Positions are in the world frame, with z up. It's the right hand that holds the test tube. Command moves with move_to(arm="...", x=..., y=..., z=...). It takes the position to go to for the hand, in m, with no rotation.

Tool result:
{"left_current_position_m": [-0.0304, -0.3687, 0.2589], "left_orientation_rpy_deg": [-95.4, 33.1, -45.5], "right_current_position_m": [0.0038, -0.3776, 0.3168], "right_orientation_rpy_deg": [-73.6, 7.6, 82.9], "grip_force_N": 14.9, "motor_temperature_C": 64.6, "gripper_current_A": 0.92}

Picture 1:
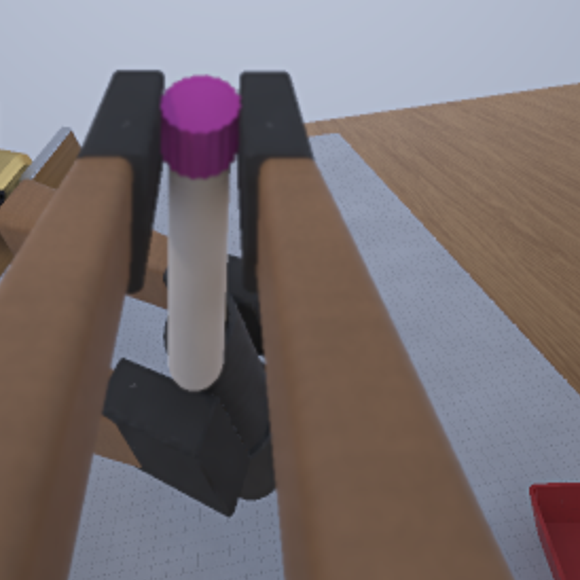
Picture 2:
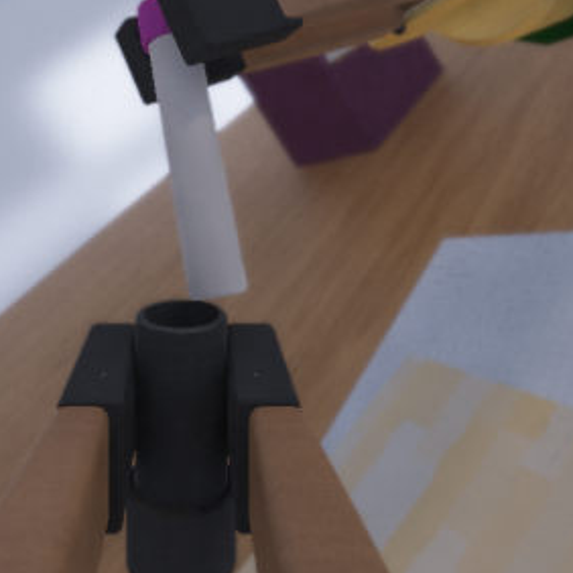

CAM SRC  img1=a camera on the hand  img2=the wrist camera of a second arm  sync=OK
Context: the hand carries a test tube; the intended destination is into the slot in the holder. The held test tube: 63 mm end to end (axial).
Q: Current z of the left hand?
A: 0.2589
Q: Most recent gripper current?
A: 0.92 A
